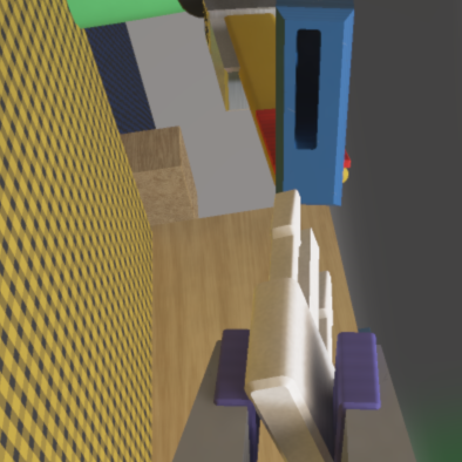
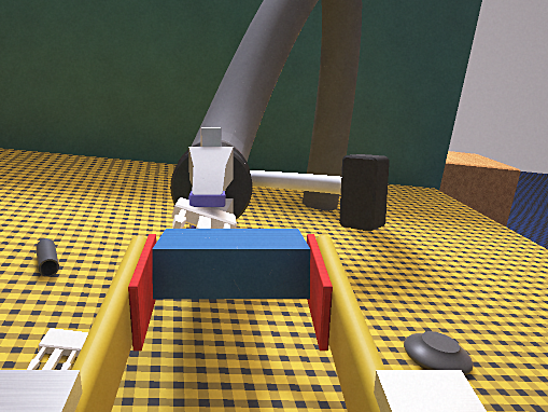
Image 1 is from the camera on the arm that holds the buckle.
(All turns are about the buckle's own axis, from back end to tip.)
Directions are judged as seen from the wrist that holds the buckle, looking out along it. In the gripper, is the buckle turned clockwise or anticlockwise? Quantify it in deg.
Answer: 18 degrees anticlockwise
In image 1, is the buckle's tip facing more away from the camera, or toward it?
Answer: Away
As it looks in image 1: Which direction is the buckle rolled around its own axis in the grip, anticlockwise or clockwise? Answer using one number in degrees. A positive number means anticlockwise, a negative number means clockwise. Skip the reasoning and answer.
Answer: +18
